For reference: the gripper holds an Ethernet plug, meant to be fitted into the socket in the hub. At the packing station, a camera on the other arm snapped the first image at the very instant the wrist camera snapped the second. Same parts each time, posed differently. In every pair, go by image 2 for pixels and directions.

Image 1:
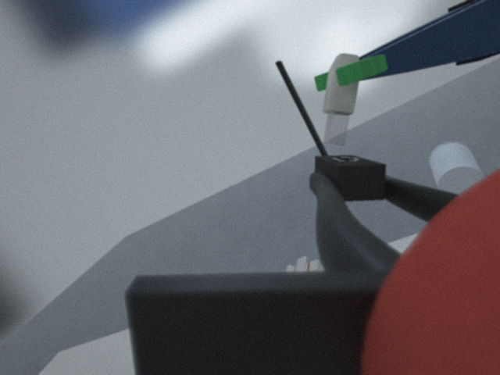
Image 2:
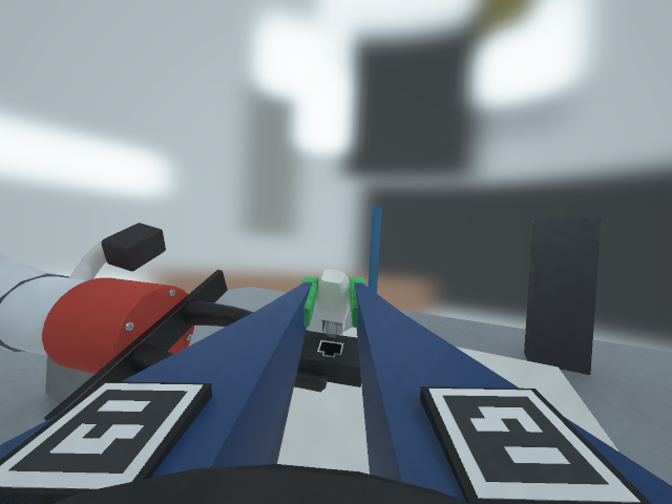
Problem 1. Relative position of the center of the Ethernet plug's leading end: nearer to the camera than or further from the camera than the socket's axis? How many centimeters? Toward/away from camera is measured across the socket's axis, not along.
further, 0.6 cm
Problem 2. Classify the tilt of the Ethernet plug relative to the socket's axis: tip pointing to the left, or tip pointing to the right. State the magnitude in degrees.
0 degrees
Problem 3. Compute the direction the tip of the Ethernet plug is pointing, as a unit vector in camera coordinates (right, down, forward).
[0.00, 0.80, 0.60]

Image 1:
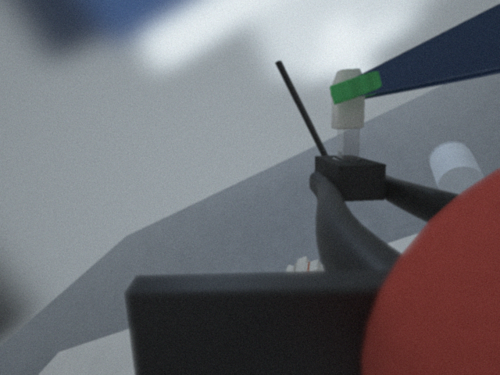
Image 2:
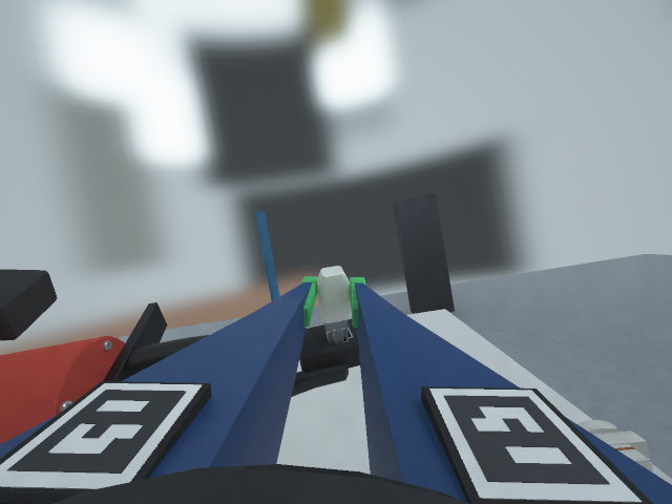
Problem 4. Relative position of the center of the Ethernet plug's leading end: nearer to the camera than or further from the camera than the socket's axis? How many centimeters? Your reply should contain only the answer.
nearer, 0.1 cm
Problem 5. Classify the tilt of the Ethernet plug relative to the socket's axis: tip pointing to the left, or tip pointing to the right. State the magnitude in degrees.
right, 2 degrees
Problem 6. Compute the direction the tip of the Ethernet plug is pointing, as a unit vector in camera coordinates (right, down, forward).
[0.06, 0.89, 0.45]

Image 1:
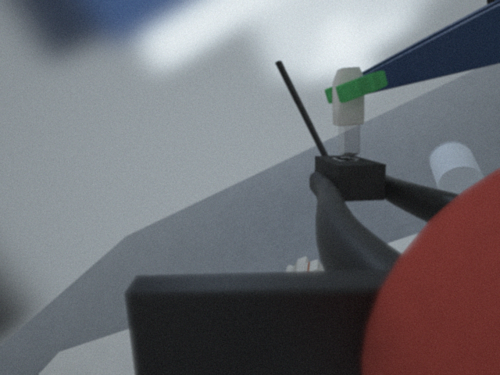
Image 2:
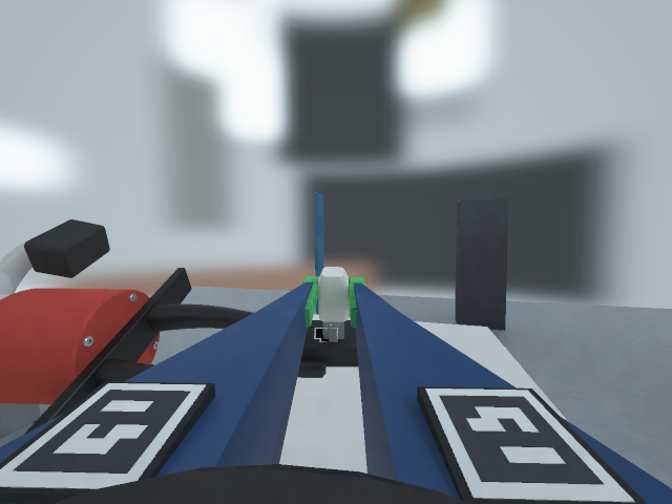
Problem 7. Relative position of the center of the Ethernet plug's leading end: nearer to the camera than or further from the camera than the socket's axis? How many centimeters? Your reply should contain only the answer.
nearer, 0.3 cm
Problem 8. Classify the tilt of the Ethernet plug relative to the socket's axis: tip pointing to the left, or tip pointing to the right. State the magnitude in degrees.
right, 2 degrees
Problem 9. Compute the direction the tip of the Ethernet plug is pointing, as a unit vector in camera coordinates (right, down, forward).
[0.00, 0.88, 0.47]

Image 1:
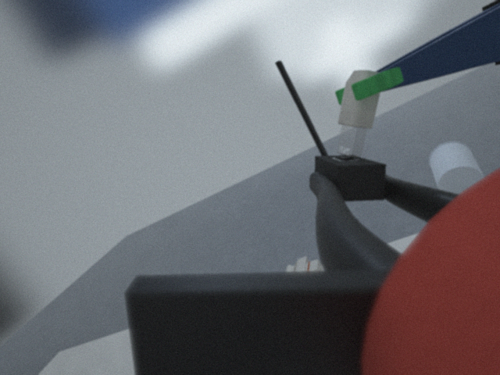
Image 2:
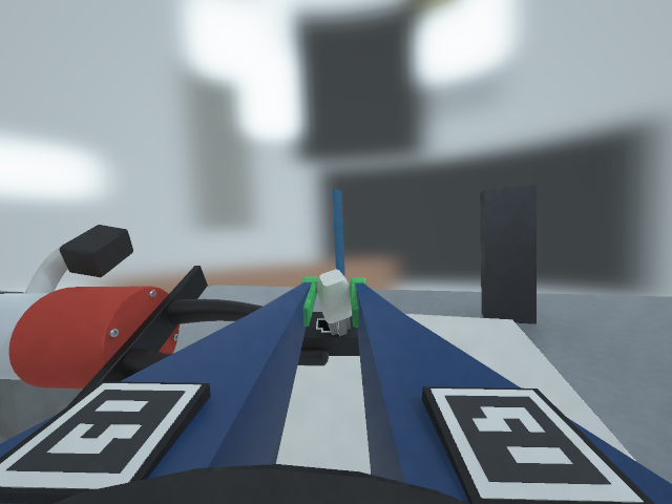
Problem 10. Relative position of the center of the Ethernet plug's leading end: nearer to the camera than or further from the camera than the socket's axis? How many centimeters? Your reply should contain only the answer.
nearer, 0.5 cm
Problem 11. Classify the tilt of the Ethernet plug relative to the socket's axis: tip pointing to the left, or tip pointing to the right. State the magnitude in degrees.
right, 5 degrees
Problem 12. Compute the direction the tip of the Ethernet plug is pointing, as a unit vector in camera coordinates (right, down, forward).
[0.10, 0.76, 0.64]

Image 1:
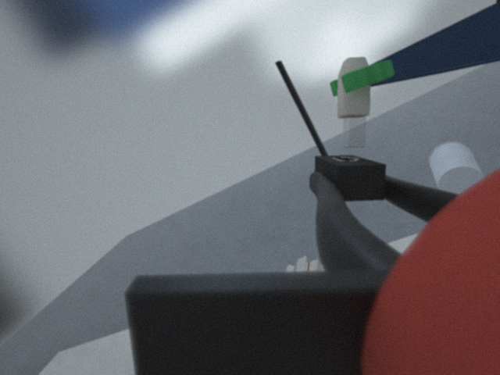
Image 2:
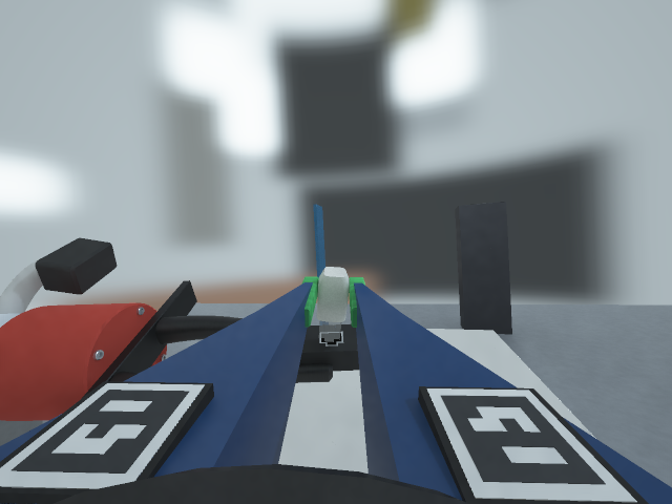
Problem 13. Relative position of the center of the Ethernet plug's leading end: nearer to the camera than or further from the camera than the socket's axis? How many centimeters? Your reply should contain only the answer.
nearer, 0.4 cm
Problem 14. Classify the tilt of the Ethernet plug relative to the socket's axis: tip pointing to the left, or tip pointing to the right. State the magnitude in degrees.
left, 5 degrees
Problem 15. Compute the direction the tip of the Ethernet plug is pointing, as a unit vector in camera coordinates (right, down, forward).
[-0.08, 0.88, 0.47]

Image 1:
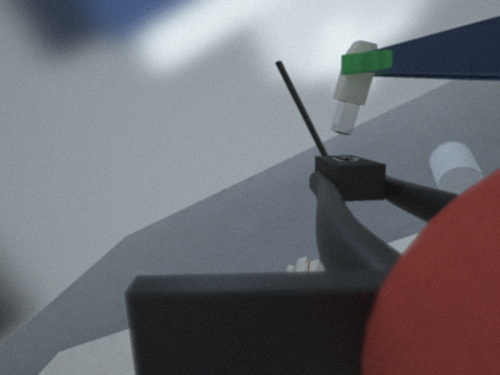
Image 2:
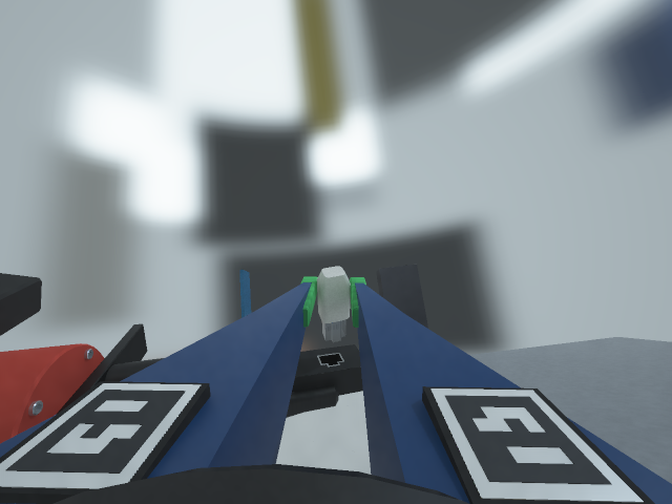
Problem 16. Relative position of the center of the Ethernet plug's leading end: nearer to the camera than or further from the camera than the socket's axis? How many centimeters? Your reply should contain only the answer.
further, 0.3 cm
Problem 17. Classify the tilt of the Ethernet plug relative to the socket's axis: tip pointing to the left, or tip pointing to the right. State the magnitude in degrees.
right, 3 degrees
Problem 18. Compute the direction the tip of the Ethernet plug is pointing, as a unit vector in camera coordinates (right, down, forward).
[0.00, 0.88, 0.47]
